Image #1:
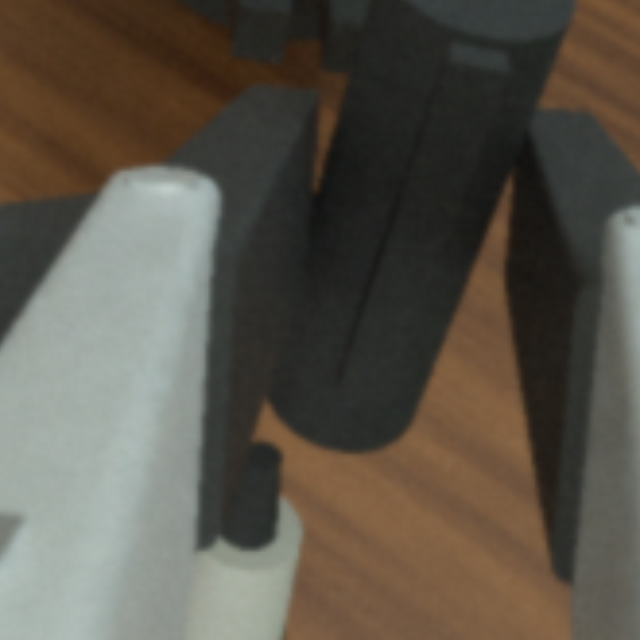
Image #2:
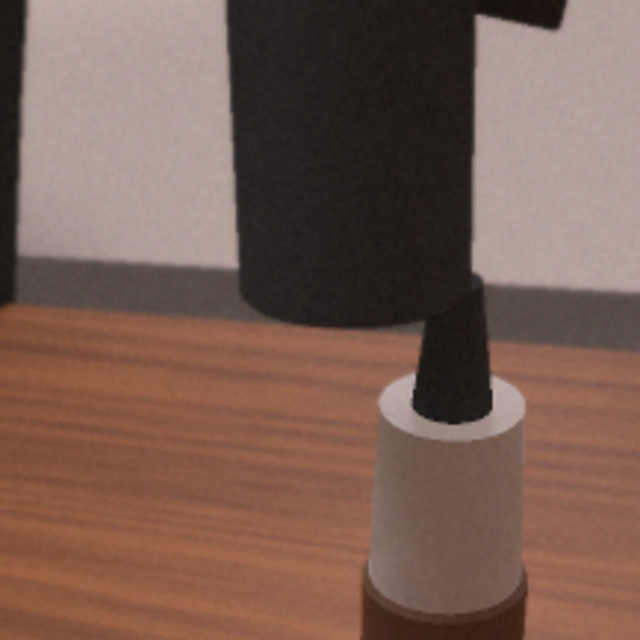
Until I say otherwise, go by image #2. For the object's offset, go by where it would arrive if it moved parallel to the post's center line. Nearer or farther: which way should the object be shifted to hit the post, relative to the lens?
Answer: Farther

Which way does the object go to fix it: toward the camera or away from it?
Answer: Away from the camera, 8.3 mm.

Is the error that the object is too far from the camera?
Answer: No

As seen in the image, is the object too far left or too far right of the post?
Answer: Too far left

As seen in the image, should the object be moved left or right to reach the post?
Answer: Right

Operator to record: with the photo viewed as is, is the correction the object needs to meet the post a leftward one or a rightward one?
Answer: Rightward

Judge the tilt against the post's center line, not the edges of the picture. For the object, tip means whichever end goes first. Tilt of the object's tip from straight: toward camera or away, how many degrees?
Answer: Toward, 7.2°

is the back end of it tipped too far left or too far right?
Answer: left
